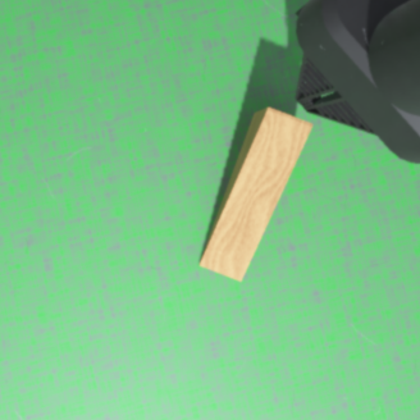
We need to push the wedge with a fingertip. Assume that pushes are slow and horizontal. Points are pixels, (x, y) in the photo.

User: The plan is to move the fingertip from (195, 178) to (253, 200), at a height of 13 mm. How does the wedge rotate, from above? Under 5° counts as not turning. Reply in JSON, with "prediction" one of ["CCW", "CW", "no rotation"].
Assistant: {"prediction": "CCW"}
